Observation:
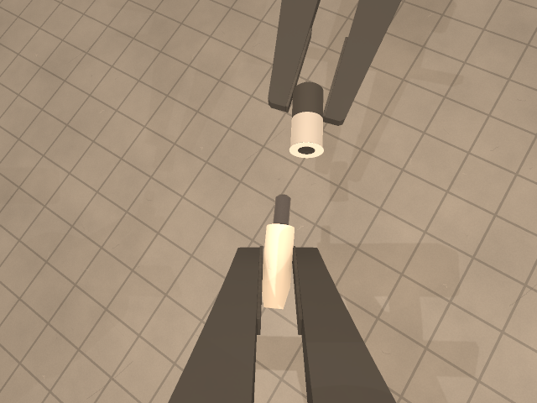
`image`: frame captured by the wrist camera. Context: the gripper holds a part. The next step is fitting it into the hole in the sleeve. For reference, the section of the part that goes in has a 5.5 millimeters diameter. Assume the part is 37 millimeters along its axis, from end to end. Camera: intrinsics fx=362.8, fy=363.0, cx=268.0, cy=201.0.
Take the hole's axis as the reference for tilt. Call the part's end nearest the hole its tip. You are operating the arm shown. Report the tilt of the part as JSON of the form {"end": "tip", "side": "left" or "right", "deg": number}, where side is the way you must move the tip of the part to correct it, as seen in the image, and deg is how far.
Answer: {"end": "tip", "side": "left", "deg": 2}
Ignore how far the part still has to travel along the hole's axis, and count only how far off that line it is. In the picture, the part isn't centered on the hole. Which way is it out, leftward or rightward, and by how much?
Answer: Leftward, 7.4 mm
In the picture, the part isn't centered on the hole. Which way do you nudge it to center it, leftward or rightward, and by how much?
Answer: Rightward, 7.4 mm
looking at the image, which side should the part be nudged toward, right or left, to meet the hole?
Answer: right
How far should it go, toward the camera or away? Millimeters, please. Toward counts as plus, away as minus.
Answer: +2.5 mm
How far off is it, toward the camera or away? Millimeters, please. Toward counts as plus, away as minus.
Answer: -2.5 mm
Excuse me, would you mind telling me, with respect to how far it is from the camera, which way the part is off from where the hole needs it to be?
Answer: Too far from the camera
